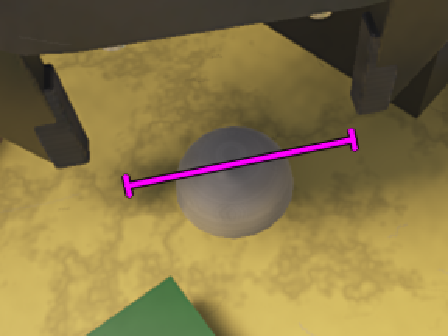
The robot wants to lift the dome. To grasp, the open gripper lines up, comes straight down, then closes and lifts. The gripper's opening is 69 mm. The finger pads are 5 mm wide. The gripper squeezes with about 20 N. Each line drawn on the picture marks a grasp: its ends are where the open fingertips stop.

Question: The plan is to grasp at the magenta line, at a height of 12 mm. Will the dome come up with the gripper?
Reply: No
